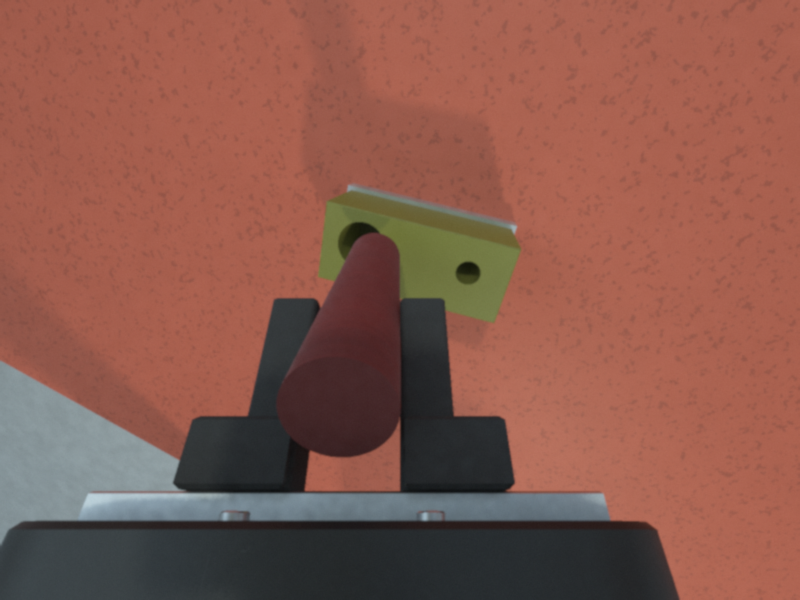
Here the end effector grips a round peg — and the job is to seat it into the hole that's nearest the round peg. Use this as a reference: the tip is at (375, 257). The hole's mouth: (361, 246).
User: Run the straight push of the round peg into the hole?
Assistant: Not yet. Swing the round peg's rear end 10° left and 2° down in the image, pivoting on its tip. Move the round peg 12 mm left. Then slide it straight in.
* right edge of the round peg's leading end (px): (399, 257)
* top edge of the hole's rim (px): (360, 221)
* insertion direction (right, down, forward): [0.17, -0.40, 0.90]
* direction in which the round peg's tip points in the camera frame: [0.00, -0.37, 0.93]
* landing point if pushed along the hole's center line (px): (383, 247)
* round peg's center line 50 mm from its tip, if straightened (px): (342, 300)
